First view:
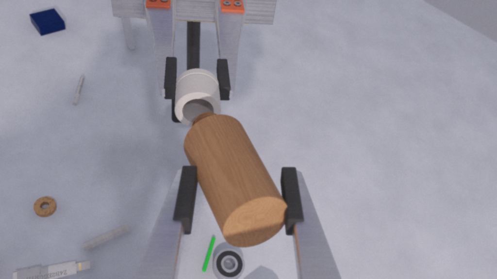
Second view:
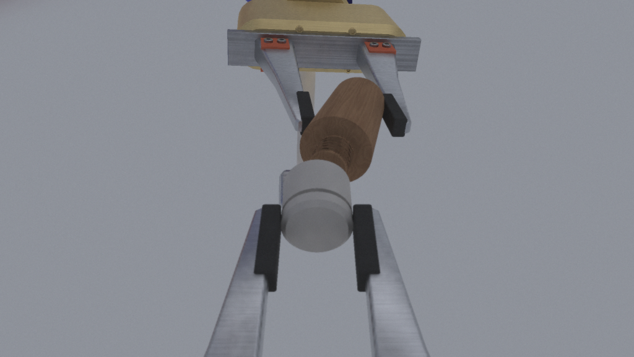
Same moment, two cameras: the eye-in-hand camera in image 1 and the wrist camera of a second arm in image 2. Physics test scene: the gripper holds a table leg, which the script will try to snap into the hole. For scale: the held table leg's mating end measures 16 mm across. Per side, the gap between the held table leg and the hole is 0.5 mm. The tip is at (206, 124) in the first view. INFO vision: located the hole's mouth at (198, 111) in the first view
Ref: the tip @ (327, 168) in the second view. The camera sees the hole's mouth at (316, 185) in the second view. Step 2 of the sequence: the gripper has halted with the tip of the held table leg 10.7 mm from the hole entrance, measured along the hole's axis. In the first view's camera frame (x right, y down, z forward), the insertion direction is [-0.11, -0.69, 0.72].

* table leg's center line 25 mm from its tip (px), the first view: (220, 152)
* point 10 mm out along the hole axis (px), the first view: (198, 123)
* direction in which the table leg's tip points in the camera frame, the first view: [-0.35, -0.57, 0.74]
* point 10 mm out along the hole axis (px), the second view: (316, 169)
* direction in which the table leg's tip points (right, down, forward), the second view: [-0.24, 0.49, -0.84]
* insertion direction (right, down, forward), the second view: [0.00, 0.62, -0.79]
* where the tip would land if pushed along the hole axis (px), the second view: (327, 185)
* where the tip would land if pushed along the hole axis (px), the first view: (205, 111)

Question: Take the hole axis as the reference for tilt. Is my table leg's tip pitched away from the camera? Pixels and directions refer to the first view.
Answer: Yes.

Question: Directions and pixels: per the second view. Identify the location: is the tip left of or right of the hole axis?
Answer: right

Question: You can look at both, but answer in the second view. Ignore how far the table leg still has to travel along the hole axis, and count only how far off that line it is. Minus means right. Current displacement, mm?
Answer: -4 mm
